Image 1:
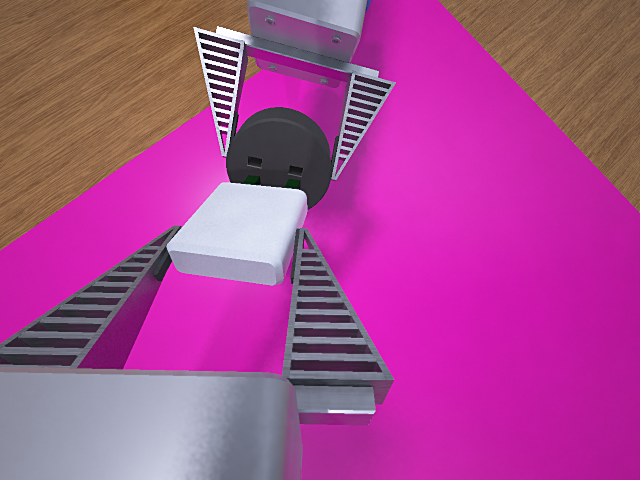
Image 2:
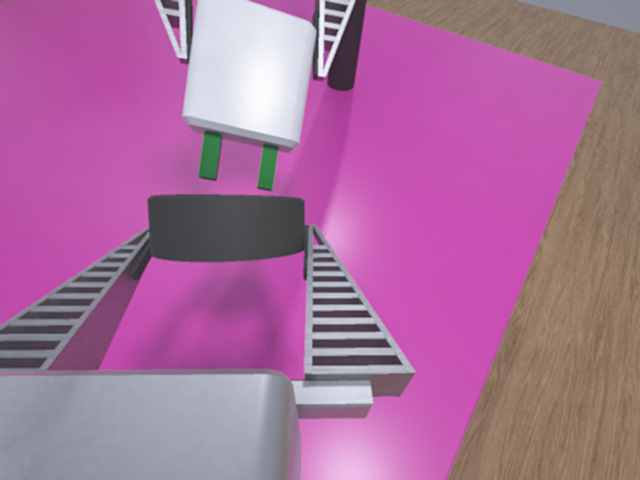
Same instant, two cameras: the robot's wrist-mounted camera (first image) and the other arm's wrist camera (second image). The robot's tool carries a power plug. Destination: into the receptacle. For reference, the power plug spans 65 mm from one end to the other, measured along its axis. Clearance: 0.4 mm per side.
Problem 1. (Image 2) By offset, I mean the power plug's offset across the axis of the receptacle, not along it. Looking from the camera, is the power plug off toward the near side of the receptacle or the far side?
Far side

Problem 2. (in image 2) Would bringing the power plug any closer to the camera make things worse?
No

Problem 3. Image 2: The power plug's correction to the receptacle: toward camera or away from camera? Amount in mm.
Toward camera, 5.3 mm.

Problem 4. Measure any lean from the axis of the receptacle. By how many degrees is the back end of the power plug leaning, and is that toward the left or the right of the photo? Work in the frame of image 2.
9°, toward the right.

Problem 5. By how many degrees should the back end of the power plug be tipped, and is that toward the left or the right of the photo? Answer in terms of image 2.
9°, toward the left.
